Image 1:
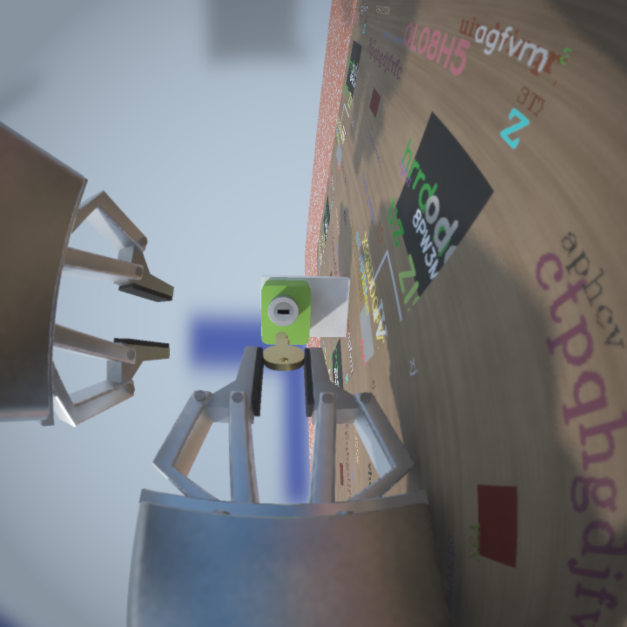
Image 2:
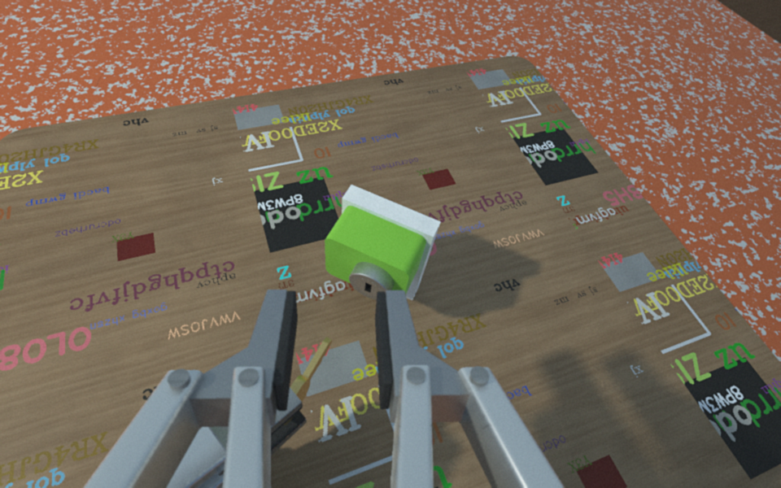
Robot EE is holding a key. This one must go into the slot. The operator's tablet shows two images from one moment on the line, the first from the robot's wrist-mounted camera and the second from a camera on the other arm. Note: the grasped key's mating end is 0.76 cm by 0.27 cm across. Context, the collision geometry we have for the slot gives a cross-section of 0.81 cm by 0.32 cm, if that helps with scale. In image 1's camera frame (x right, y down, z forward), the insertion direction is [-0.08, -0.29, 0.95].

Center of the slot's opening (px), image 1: [283, 311]
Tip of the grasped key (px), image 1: [282, 333]
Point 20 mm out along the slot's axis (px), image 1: [282, 321]
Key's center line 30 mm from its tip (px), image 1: [283, 359]
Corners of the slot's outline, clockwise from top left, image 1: [277, 309], [289, 309], [289, 314], [277, 314]
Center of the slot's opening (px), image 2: [368, 287]
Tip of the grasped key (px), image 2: [329, 339]
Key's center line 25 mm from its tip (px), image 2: [297, 392]
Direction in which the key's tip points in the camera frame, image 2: [0.45, -0.75, 0.49]
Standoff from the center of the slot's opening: 30.1 mm
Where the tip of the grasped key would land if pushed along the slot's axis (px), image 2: [360, 283]
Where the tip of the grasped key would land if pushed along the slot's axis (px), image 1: [283, 317]
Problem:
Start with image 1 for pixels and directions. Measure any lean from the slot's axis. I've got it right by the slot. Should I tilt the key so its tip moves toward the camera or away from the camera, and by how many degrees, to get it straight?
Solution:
Tip away from the camera, 2°
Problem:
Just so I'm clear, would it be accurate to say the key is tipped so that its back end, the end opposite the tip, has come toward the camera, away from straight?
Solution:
No
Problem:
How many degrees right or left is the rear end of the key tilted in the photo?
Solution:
3° right.
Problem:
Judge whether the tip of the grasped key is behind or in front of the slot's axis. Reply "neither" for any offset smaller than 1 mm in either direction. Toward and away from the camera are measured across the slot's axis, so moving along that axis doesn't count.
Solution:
Behind
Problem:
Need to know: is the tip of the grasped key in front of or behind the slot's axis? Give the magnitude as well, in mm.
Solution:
Behind, 4.1 mm
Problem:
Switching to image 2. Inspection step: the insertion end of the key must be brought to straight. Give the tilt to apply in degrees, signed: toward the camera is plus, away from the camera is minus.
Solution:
-3°
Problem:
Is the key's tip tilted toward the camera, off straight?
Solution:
Yes.
